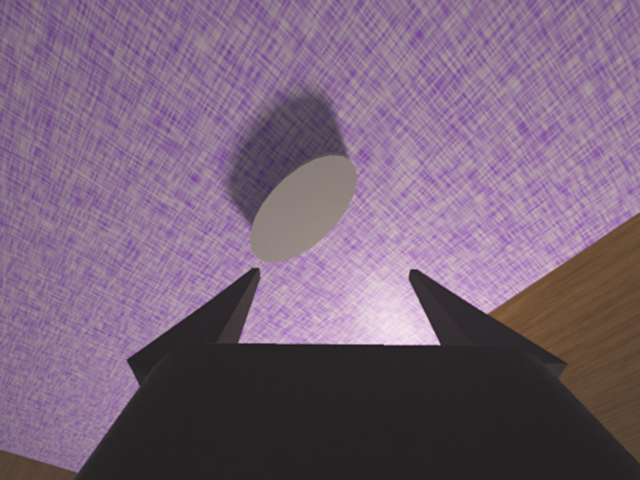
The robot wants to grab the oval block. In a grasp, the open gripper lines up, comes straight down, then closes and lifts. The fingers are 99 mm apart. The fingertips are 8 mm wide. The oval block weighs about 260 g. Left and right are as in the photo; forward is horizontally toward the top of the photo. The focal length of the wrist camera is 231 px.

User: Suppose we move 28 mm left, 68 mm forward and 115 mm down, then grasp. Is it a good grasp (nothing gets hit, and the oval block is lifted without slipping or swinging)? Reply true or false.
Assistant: false

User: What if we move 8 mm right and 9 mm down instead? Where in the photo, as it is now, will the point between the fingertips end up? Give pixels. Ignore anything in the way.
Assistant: (345, 266)

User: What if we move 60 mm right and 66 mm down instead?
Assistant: (395, 233)

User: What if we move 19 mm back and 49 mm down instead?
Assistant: (331, 260)

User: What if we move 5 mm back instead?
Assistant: (334, 279)
